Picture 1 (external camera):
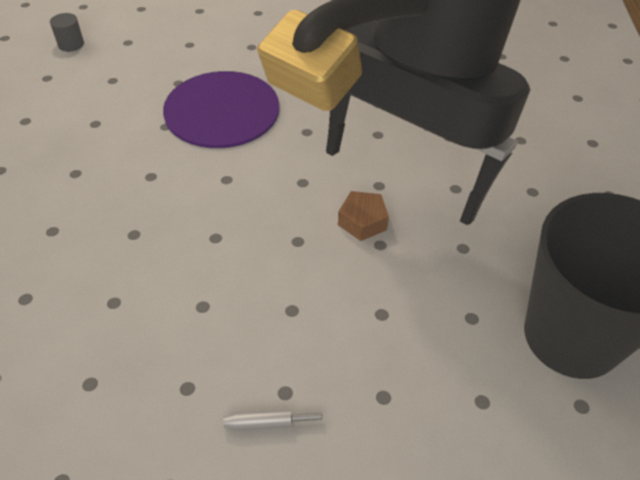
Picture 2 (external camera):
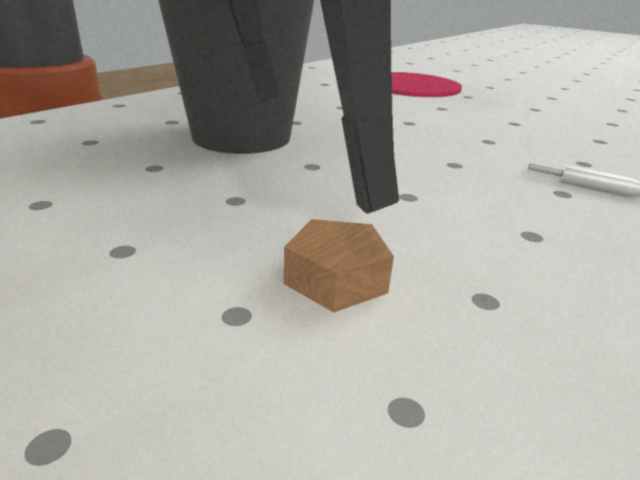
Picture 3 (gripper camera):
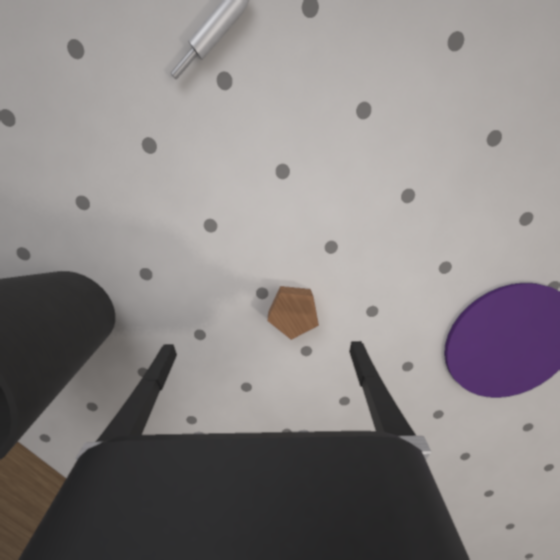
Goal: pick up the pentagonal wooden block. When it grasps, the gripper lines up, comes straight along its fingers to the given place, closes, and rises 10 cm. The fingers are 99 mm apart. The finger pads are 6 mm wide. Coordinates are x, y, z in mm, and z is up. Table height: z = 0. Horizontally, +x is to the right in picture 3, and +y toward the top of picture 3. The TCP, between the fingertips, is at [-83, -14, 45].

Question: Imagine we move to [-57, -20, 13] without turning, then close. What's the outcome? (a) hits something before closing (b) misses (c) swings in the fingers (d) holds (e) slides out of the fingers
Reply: e
